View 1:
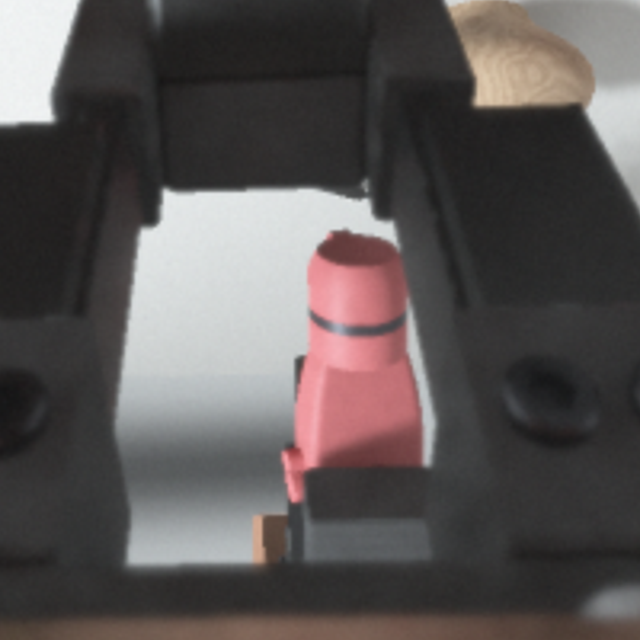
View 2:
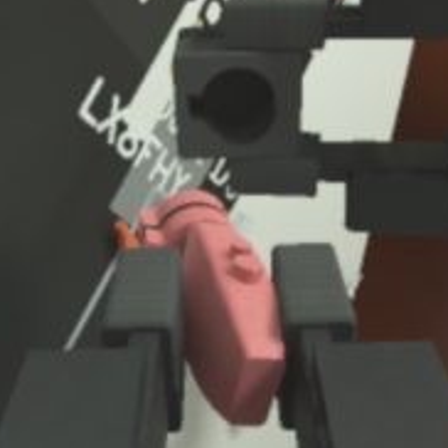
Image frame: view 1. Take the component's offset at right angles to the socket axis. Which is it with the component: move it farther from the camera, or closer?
Move it closer to the camera, 12.6 mm.
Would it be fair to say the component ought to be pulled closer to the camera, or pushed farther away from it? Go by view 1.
pulled
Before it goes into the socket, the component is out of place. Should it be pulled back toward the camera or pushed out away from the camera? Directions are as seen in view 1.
Pulled back
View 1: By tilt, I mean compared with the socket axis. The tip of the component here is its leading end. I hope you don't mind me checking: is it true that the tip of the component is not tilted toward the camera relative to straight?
Yes
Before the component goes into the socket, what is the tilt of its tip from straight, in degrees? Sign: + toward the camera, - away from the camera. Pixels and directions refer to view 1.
-12.0°
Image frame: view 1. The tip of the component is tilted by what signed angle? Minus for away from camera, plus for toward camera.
-12.0°
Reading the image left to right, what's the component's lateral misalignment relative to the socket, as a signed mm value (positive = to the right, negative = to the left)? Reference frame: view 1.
+13.6 mm
